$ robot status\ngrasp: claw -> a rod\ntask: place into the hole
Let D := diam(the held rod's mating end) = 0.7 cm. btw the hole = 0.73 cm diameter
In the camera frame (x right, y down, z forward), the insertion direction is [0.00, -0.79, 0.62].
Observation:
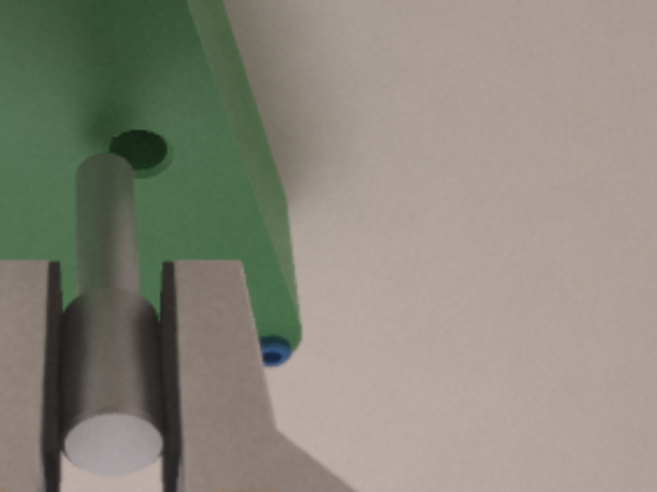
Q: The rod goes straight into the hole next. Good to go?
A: Not yet. Tilt the rod's back end 10 degrees to the far side, pivoting on its tip. Move the rod 4.1 mm right and 1.0 mm to the far side. Then push it straight in.

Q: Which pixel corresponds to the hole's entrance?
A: (138, 154)

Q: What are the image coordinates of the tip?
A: (104, 175)

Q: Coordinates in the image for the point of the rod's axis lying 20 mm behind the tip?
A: (108, 289)

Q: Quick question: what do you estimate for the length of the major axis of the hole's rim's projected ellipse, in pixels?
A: 59

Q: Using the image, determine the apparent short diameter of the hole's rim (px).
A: 40

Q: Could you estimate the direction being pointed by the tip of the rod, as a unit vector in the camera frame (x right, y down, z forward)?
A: [-0.02, -0.67, 0.74]

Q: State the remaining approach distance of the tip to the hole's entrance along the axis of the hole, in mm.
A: 4.4 mm

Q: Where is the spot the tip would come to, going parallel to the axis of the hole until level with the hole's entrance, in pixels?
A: (104, 149)

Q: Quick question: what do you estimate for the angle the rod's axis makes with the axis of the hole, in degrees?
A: 10
